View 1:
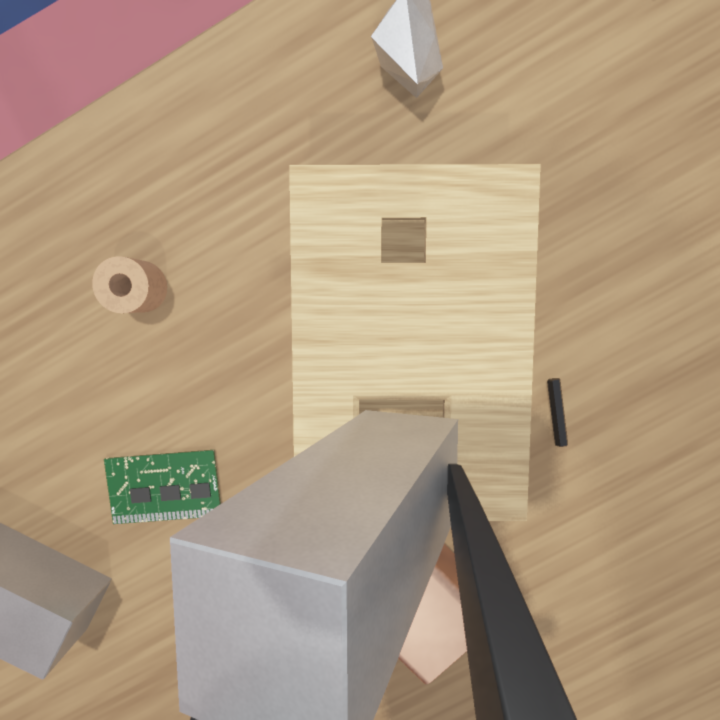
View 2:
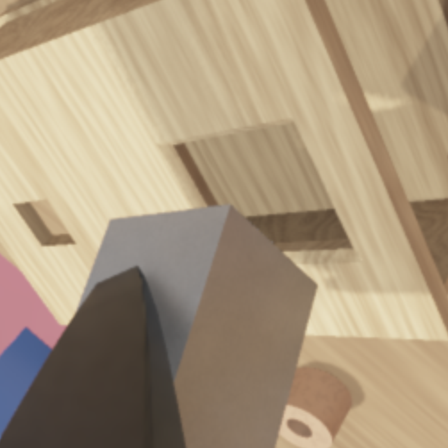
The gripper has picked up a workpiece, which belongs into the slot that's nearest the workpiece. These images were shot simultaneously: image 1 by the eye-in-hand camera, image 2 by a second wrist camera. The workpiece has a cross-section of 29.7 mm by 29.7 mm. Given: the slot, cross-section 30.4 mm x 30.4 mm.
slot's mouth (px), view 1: (401, 443)
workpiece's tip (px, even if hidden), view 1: (410, 459)
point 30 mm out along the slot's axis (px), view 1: (409, 475)
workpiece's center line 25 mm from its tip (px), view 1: (384, 491)
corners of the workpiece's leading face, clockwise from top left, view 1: (367, 411), (456, 420), (454, 511), (367, 496)
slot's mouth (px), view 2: (256, 201)
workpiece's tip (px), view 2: (213, 249)
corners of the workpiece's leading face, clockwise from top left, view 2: (114, 218), (230, 203), (315, 282), (200, 285)
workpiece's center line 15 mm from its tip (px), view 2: (191, 319)
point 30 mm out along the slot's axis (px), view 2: (183, 300)
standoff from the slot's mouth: 17.1 mm
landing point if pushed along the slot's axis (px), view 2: (253, 195)
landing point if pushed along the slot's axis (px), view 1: (405, 443)

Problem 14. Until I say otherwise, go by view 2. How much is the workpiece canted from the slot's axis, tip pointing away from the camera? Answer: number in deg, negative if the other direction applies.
-12

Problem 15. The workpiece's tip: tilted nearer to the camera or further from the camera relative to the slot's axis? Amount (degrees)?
12 degrees nearer

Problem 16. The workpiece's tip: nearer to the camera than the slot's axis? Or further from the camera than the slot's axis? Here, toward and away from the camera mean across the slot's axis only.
nearer

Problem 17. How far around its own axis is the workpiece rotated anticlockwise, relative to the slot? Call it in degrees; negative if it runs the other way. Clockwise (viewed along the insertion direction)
0

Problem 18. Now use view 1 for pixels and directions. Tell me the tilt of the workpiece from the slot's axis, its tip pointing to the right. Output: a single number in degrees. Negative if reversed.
20
